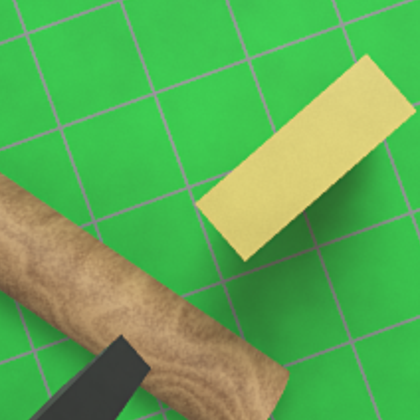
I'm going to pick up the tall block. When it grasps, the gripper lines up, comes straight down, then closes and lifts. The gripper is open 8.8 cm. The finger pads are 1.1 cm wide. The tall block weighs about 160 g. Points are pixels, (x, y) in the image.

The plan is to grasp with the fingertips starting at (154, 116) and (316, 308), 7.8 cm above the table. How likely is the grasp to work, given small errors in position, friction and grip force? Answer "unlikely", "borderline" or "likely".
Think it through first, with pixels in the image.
Way in: clear.
The fingers overlap it by 3.4 cm from their tips.
Width at the pads: 2.2 cm
Once gripped, the pads press on it head-on.
Weight: about 160 g
Center of mass: (304, 156), 3.2 cm horizontally from the middle of where it's gripped
The pads can hold that.
Answer: likely
